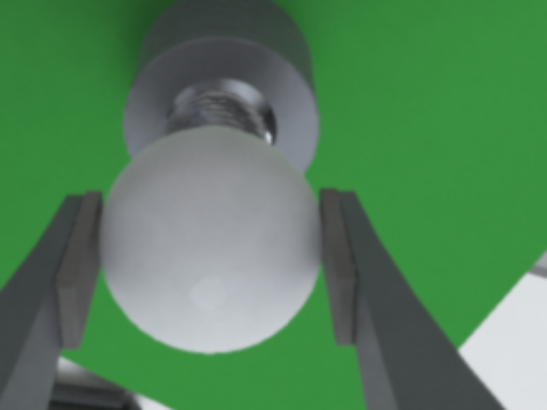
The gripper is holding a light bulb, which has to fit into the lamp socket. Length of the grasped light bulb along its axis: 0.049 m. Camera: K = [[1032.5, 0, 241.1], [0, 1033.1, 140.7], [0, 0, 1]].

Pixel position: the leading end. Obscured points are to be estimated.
[216, 138]
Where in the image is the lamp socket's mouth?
[221, 130]
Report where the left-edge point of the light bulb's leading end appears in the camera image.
[167, 135]
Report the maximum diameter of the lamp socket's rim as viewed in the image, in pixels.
112 px
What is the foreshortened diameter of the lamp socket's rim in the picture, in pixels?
100 px
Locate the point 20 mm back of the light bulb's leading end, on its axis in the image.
[213, 190]
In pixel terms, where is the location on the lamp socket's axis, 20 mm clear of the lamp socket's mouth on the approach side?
[216, 191]
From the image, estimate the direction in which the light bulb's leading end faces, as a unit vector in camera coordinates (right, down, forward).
[-0.01, -0.36, 0.93]
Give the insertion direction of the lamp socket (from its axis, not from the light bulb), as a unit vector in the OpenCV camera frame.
[0.01, -0.45, 0.89]
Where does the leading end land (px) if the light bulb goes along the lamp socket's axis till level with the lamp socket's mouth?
[216, 130]
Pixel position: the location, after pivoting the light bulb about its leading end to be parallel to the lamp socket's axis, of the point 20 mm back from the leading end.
[211, 202]
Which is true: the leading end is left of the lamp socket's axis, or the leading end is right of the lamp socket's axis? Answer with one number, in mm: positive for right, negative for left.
-0.7
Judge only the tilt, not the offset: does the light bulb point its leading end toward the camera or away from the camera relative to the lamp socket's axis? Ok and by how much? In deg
Away, 5°
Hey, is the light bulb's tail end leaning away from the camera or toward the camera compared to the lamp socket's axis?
Toward
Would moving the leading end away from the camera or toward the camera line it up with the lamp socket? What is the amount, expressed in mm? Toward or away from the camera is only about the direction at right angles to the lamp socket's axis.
Toward, 0.1 mm
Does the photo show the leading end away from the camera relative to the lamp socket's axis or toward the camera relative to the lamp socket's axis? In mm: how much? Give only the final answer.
Away, 0.1 mm
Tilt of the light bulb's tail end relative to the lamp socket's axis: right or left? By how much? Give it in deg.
Right, 1°
